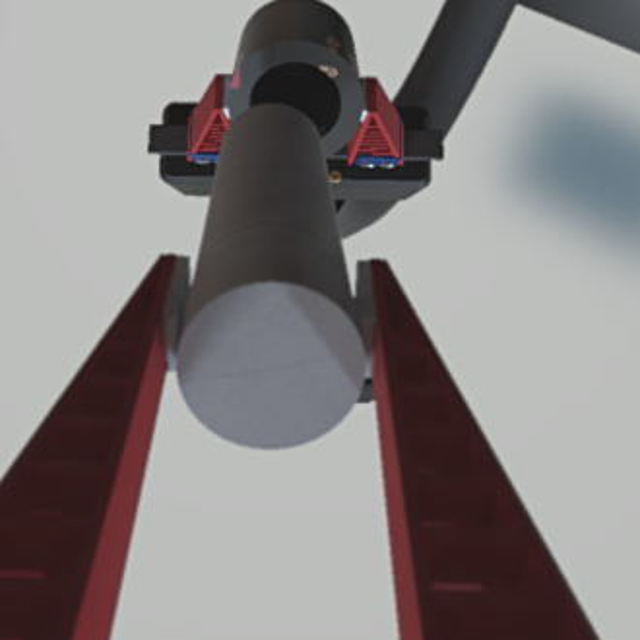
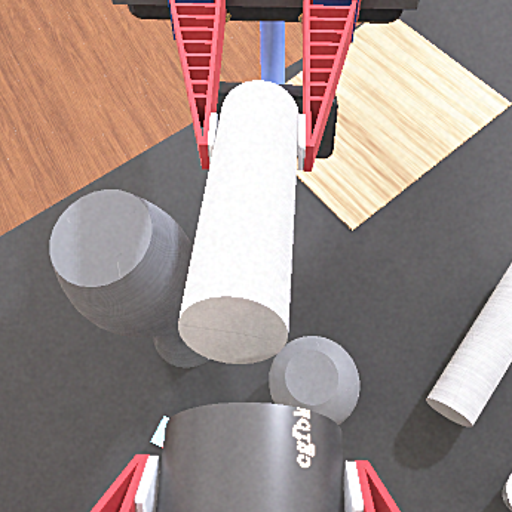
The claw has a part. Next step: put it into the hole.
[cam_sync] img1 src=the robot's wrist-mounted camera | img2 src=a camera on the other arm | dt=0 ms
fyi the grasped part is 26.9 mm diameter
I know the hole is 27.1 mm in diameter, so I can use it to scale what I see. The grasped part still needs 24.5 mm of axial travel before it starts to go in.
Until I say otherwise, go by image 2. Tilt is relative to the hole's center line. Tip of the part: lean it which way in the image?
Right
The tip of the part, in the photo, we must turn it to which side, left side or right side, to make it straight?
right
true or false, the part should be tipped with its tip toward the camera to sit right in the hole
false
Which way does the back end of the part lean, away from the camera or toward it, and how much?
Away from the camera, 10 degrees.
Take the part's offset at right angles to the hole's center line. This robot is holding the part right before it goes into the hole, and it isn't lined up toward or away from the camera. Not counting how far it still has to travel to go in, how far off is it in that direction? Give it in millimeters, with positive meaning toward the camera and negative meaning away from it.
+2 mm
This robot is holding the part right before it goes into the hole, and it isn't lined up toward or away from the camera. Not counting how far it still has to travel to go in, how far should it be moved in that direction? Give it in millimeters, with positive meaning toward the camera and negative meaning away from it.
-2 mm
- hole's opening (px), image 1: [295, 104]
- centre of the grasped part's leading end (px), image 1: [271, 152]
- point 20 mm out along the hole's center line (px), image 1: [294, 136]
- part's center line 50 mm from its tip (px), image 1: [271, 234]
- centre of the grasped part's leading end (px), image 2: [232, 332]
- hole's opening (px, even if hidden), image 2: [253, 433]
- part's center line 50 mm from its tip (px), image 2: [249, 200]
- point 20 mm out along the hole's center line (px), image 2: [256, 353]
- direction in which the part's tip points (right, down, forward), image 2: [-0.07, 0.79, -0.61]
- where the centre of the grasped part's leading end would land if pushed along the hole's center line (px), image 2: [227, 429]
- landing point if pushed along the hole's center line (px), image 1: [275, 111]
